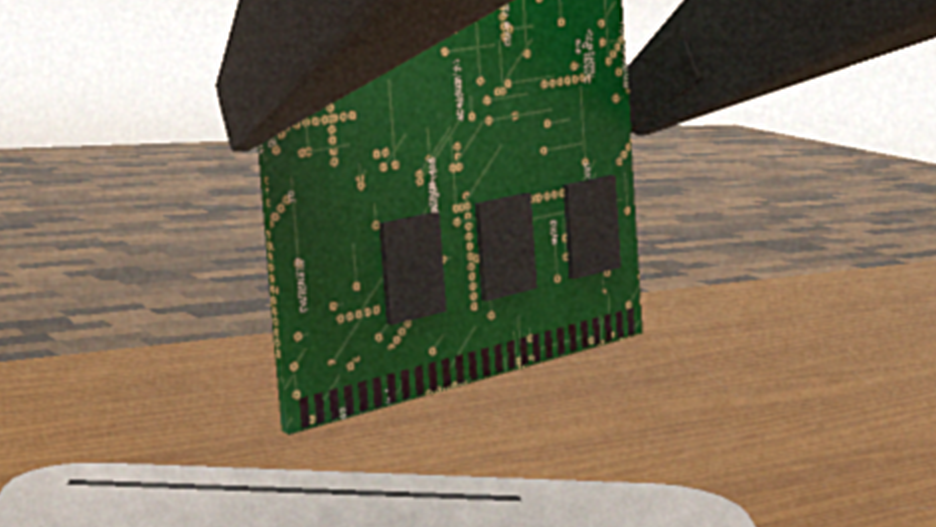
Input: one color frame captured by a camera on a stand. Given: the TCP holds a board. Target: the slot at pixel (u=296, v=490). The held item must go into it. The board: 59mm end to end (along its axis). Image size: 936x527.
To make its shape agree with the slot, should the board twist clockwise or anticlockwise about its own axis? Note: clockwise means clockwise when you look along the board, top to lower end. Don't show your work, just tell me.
Clockwise
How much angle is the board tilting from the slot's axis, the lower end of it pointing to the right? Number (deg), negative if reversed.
7.4
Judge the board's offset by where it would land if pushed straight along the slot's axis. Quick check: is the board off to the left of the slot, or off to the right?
It's off to the right.
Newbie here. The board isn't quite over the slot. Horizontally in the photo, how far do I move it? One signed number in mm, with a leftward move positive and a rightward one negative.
+21.0 mm
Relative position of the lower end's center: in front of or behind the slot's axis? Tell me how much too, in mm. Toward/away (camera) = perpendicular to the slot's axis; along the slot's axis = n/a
4.0 mm behind
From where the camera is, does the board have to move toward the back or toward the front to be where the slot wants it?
front
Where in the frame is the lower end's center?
(475,380)
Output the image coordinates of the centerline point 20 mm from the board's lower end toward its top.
(464,220)
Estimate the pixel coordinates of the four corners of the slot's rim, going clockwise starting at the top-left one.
(71,479), (518,495), (519,501), (68,485)
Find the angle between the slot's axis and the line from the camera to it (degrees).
70.5
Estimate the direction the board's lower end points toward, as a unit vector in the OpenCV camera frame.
[0.07, 0.99, 0.11]
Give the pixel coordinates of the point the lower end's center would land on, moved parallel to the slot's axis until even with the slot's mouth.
(468,487)
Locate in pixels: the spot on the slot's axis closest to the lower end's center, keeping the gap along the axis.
(302,380)
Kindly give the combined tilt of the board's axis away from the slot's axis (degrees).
7.5
